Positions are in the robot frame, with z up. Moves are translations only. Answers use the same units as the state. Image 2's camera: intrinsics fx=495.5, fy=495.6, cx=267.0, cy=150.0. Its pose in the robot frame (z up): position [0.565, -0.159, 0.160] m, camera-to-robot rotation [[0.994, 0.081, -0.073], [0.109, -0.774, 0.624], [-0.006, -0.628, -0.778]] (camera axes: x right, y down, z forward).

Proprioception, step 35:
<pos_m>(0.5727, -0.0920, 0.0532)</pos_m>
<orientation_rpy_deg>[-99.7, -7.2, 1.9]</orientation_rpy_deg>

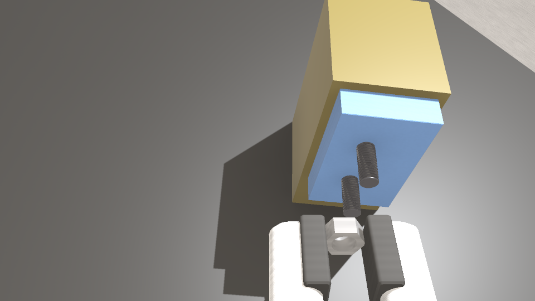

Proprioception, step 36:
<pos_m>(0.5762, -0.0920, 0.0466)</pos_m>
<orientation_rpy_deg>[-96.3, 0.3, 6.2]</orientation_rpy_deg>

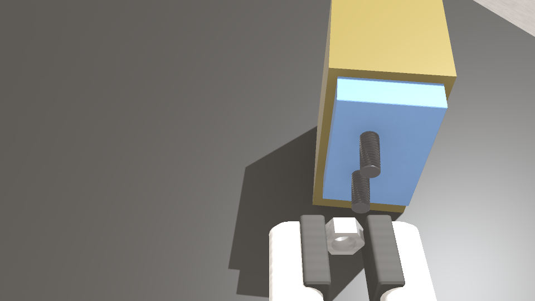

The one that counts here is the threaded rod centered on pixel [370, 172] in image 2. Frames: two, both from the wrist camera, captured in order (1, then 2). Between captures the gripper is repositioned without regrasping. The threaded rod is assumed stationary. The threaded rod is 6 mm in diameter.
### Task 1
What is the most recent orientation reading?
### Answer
[-96.3, 0.3, 6.2]

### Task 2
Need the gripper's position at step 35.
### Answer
(0.5727, -0.0920, 0.0532)

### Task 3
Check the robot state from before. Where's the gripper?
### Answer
(0.5762, -0.0920, 0.0466)

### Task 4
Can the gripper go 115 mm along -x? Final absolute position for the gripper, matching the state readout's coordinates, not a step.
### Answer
(0.4612, -0.0920, 0.0466)

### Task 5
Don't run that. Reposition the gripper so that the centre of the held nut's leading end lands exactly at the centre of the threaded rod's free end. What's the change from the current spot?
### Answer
(0.0078, 0.0191, -0.0001)
